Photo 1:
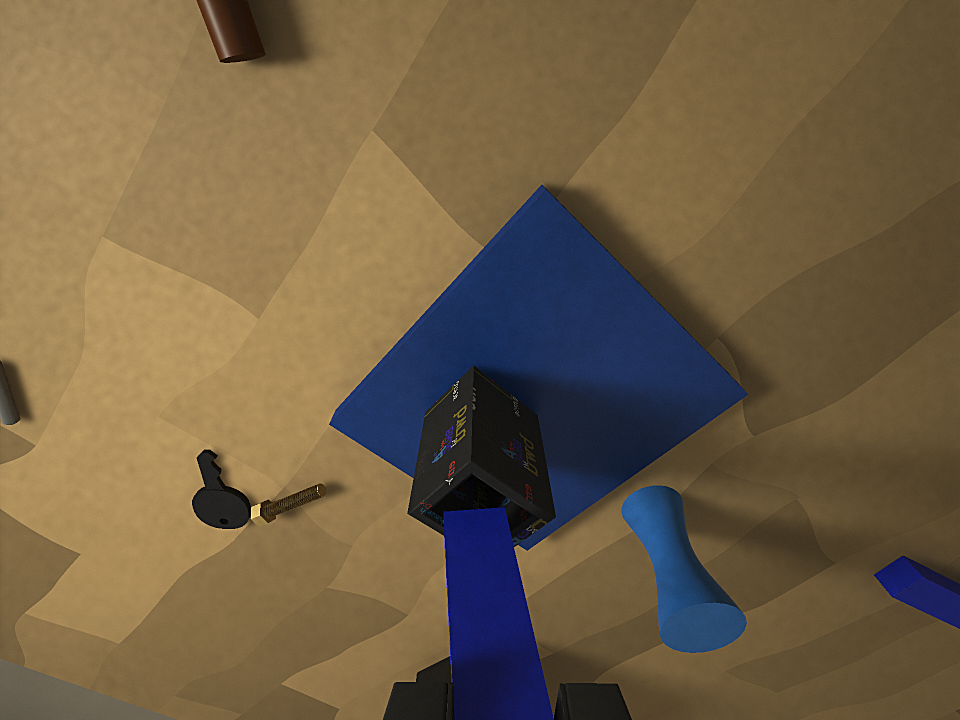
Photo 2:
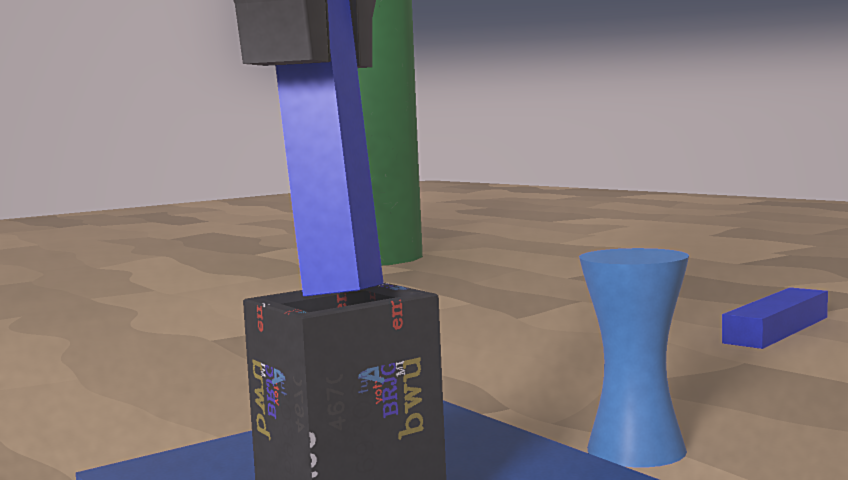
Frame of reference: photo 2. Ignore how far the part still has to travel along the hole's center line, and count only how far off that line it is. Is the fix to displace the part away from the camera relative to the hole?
Yes
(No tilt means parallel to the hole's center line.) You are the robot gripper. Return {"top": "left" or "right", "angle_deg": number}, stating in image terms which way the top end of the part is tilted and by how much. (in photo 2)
{"top": "left", "angle_deg": 3.8}
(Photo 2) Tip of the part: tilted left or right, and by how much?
Right by 3.8°
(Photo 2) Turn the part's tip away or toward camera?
away
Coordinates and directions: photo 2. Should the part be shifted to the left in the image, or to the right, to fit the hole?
It should be shifted to the left.
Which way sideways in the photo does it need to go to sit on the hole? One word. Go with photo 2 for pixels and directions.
left
